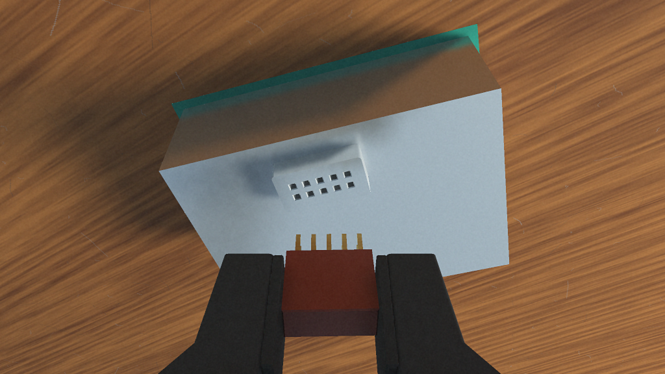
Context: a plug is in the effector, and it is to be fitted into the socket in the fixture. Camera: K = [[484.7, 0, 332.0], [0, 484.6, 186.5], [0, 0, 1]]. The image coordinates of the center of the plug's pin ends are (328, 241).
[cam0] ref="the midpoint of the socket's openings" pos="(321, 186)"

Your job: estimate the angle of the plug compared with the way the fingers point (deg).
6°
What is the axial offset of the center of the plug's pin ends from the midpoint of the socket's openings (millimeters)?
14 mm
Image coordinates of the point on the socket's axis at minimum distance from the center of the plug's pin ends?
(322, 226)
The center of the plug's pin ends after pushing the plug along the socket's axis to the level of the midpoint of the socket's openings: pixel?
(327, 200)
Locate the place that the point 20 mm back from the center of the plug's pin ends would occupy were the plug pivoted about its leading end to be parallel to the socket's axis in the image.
(331, 312)
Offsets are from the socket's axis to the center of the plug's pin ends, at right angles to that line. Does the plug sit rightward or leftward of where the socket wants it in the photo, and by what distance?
Rightward, 1 mm
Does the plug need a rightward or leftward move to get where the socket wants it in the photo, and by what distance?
Leftward, 1 mm
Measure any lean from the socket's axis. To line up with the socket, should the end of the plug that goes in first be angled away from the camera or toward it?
toward
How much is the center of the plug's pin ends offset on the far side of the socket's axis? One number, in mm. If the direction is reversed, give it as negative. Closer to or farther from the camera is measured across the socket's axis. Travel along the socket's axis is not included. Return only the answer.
5
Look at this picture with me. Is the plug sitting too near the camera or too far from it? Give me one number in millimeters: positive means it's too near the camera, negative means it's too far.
-5 mm
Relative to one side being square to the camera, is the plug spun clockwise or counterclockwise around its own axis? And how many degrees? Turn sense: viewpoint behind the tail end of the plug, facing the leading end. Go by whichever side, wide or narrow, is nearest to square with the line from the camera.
0°
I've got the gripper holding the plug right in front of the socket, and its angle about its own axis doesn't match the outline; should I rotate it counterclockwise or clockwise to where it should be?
Rotate it 15° counterclockwise.
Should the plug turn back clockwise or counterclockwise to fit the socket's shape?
counterclockwise
